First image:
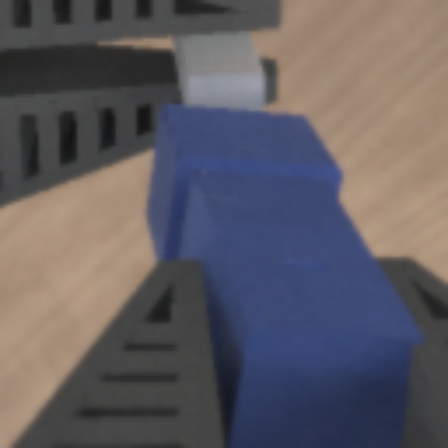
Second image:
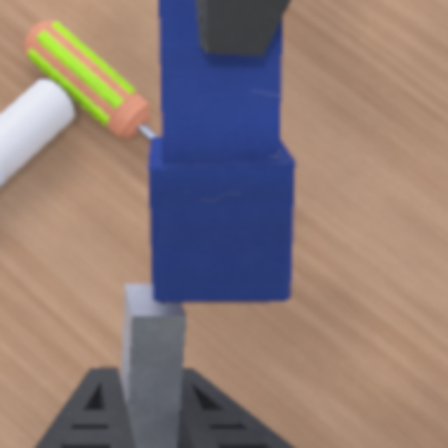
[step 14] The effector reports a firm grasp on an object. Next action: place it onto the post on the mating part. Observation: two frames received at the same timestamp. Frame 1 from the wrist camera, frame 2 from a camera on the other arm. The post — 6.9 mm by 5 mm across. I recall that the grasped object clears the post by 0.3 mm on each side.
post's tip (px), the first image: (225, 100)
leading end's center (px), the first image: (226, 167)
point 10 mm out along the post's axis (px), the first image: (239, 149)
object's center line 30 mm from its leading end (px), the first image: (301, 345)
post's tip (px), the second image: (154, 299)
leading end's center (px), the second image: (216, 275)
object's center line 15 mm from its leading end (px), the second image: (216, 115)
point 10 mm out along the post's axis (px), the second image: (160, 199)
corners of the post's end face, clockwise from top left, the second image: (124, 284), (175, 284), (186, 316), (131, 316)
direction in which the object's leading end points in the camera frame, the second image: [0.07, 0.94, 0.33]
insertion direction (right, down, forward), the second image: [0.00, 0.92, 0.38]
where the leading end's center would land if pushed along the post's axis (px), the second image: (214, 300)
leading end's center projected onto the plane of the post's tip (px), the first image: (223, 155)

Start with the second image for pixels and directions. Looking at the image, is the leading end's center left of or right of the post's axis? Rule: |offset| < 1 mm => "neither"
right

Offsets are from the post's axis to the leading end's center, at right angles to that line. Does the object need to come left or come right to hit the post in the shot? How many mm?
Left, 5.6 mm

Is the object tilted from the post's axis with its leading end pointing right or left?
right

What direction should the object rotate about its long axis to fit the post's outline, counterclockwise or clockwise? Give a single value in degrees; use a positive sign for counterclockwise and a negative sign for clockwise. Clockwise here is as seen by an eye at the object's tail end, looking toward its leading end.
8

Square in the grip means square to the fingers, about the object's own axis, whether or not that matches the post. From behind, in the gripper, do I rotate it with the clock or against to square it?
against

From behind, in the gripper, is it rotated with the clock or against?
with

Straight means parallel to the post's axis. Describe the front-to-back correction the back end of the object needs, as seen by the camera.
Leaning toward the camera

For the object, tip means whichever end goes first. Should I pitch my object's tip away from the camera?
Yes.

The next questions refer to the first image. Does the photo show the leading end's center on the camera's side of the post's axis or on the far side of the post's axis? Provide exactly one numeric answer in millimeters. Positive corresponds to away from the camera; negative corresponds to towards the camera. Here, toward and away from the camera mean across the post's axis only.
5.5

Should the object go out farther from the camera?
No
